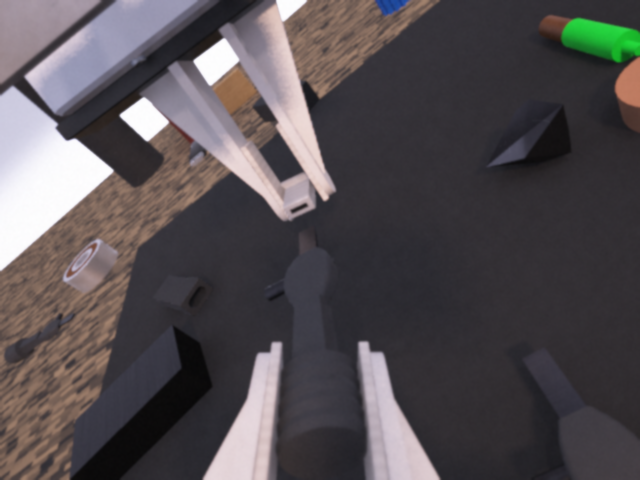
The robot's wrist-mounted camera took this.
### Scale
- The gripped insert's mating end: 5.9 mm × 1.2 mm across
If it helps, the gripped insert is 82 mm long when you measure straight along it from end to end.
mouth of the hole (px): (299, 208)
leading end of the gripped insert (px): (307, 229)
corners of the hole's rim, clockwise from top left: (289, 210), (306, 202), (308, 206), (292, 214)
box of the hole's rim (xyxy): [289, 202, 308, 214]
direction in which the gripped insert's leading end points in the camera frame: [-0.06, -0.49, 0.87]
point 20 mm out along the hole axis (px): (297, 235)
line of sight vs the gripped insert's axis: 28.0 deg
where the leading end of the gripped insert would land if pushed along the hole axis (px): (307, 222)
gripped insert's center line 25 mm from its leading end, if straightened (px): (306, 269)
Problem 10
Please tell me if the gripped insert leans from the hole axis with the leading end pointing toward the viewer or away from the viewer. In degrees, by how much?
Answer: 0.7 deg toward
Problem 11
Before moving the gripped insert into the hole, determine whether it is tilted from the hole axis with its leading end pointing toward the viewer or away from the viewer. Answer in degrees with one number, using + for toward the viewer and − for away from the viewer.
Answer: 0.7
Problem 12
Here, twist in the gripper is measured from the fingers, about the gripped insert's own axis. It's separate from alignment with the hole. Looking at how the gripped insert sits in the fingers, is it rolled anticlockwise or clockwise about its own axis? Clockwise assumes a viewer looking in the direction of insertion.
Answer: anticlockwise
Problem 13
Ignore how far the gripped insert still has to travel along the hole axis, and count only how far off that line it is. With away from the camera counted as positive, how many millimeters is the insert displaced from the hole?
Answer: 5.1 mm
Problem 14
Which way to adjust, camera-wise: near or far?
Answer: Near.
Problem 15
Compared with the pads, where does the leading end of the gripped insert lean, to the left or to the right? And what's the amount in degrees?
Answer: 3.1 deg left
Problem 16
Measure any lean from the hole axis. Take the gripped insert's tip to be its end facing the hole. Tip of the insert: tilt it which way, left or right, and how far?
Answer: 2.4° to the right
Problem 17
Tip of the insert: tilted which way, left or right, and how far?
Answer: 2.4° to the left
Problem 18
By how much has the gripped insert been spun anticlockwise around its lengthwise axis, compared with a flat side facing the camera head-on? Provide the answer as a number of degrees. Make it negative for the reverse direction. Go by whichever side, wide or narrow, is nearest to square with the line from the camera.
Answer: 27.2
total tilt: 2.5 deg
